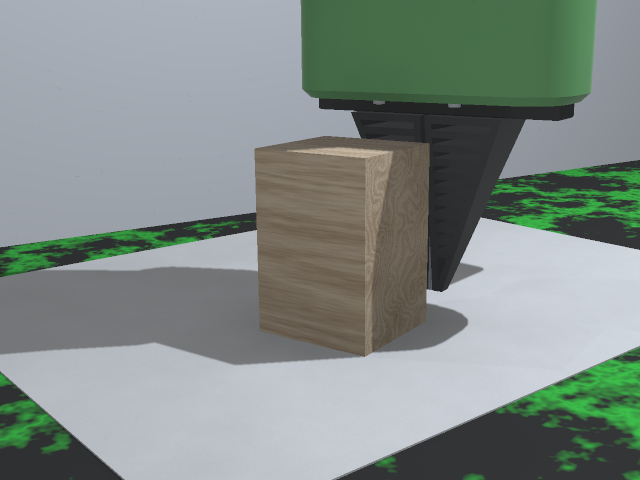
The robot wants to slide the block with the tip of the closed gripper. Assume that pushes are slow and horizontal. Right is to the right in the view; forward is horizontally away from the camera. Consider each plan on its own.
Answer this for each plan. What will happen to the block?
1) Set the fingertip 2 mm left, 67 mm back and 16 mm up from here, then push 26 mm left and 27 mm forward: It slides along with almost no turn.
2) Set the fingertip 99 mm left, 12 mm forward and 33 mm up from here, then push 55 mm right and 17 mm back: It slides, and turns clockwise by about 20° (seen from above).
